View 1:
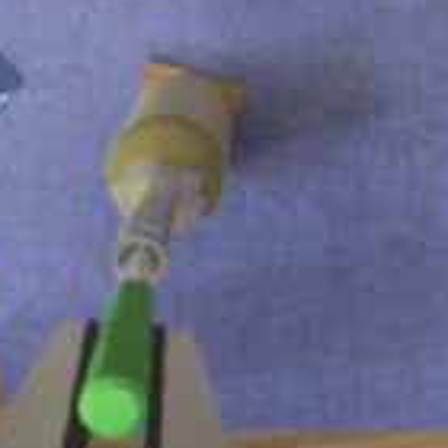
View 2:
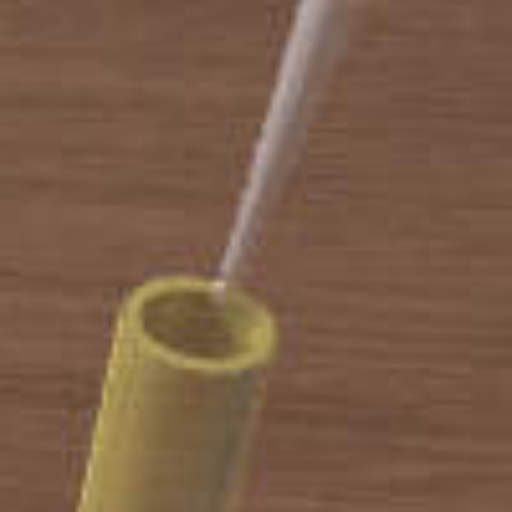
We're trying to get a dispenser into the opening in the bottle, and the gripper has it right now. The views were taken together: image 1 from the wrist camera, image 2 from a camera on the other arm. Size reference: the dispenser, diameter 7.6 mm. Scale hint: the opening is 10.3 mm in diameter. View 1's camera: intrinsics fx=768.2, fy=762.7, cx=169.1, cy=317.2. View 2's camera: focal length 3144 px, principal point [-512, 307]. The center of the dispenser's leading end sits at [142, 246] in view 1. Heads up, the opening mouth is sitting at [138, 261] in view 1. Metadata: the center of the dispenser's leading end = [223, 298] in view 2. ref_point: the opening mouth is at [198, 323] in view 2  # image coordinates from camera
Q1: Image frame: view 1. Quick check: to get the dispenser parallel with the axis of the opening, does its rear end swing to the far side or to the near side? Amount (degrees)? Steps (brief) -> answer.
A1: If it were straight, the dispenser would be seen about 23° from end-on
It's seen about 10° from end-on
Its rear end leans 23 - 10 = 13° to the near side, so its tip points to the far side
So: 13° to the far side
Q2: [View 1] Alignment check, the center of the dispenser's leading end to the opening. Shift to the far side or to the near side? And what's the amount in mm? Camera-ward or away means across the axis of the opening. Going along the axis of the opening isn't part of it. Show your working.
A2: View 1: tip at [142, 246], opening at [138, 261]
View 2: tip at [223, 298], opening at [198, 323]
Let g be the gap along the axis, d the offset away from view 1's camera, and s the offset to the right in view 1
s ≈ -0.2 mm
In view 1 it looks -3.8 mm out along the axis: 0.41 g + 0.91 d = -3.8
In view 2 it looks 2.6 mm out along the axis: 0.81 g - 0.53 d - 0.24 s = 2.6
Solving: g = 0.3 mm, d = -4.3 mm
So: 4.3 mm to the far side
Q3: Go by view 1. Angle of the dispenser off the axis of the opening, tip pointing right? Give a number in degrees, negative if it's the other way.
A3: -1
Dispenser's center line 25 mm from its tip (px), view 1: [138, 267]
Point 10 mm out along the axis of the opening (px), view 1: [133, 278]
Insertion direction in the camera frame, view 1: [0.09, -0.46, 0.88]
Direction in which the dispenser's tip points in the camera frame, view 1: [0.00, -0.27, 0.96]
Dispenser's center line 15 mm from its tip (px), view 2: [278, 149]
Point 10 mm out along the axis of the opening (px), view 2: [219, 231]
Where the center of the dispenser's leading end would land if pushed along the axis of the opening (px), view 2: [222, 301]
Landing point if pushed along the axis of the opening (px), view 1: [142, 246]
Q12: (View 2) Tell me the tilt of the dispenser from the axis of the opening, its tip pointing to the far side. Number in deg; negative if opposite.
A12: -11
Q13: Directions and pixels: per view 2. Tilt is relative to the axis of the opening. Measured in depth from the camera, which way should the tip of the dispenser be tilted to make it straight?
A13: Away from the camera
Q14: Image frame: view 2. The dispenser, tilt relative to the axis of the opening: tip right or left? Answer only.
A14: Left
